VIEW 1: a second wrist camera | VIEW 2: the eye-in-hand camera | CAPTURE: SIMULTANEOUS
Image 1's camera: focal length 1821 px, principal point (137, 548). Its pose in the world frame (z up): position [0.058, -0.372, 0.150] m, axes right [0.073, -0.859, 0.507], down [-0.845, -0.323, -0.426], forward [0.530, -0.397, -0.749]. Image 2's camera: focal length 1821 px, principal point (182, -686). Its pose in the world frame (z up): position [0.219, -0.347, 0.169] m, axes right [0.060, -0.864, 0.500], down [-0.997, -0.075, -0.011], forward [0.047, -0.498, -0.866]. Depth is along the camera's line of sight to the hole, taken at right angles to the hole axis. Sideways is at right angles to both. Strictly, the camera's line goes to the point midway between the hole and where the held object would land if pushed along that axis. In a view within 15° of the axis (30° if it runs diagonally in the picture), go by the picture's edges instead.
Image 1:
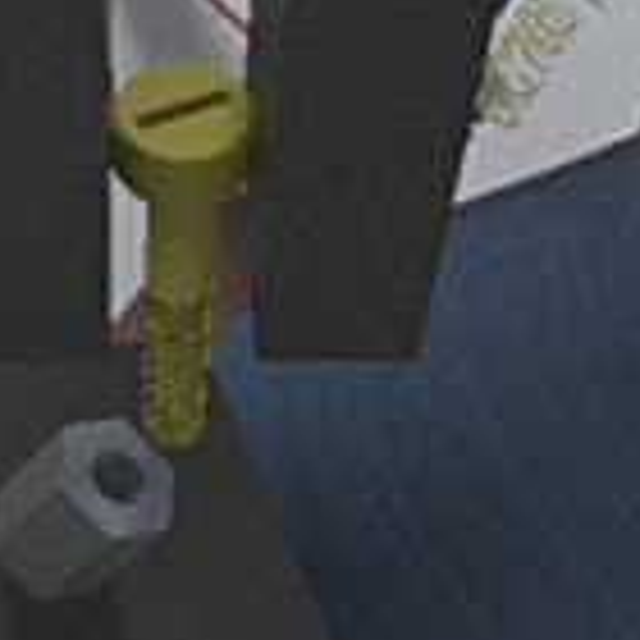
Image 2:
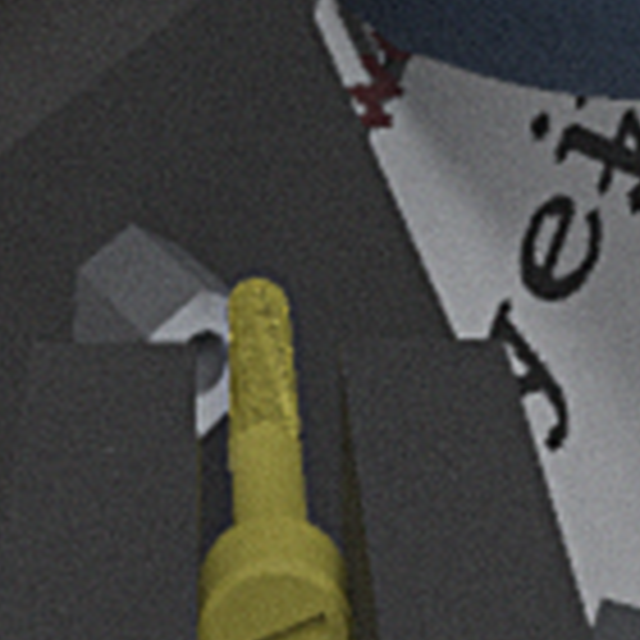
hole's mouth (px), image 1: (117, 477)
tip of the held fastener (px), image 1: (173, 422)
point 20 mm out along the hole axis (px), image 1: (254, 351)
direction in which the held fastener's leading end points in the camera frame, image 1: [0.00, 0.49, 0.87]
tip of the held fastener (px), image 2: (257, 308)
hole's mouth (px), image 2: (201, 363)
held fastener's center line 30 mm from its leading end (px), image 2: (272, 566)
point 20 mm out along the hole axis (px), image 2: (344, 500)
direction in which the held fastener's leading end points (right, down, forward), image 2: [0.01, 0.00, 1.00]
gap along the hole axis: 3.0 mm
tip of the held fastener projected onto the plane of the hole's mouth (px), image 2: (237, 291)
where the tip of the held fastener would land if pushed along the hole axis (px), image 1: (154, 439)
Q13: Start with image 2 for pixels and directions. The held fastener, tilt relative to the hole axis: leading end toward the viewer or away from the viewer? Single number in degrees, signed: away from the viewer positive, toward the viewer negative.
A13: 22
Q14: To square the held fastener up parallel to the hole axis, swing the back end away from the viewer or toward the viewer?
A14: away
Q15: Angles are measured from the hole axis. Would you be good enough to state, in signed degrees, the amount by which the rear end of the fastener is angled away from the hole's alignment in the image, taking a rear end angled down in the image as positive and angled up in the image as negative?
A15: +22°
